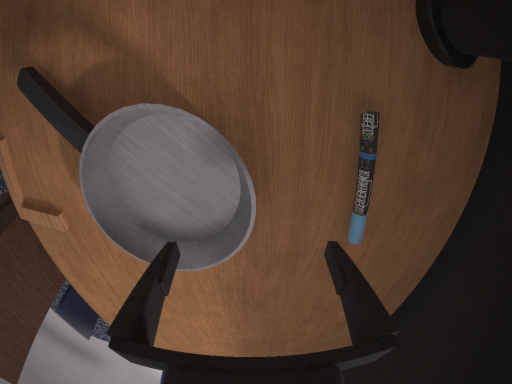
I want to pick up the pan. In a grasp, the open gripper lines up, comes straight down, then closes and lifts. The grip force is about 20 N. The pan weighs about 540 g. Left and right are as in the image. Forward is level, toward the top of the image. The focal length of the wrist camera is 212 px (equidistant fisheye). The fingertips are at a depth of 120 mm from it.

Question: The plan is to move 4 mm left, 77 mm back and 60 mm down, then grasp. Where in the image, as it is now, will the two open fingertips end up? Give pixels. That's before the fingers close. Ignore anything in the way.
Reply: (206, 259) and (291, 259)

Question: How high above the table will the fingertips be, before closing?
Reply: 22 mm

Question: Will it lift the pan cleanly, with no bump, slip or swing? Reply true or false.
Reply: false
